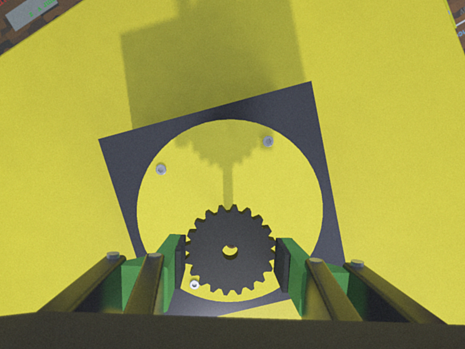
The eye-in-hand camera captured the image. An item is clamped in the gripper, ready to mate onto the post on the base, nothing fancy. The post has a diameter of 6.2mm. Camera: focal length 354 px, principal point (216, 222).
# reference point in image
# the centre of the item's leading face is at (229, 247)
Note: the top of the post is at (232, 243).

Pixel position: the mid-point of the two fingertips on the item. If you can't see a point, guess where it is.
(230, 253)
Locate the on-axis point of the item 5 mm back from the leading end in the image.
(230, 250)
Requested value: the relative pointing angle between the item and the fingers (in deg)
0°
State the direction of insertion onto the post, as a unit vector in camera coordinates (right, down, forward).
[0.01, -0.22, 0.98]
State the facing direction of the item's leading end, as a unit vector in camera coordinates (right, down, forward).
[0.01, -0.22, 0.98]
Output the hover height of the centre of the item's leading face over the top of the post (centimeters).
0.7 cm
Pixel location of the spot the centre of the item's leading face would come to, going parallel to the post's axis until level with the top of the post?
(229, 243)
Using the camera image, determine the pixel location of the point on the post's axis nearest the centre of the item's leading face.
(232, 247)
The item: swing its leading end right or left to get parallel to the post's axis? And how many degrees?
0°
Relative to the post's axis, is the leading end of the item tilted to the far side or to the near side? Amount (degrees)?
0°
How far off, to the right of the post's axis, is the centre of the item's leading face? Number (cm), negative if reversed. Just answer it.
-0.1
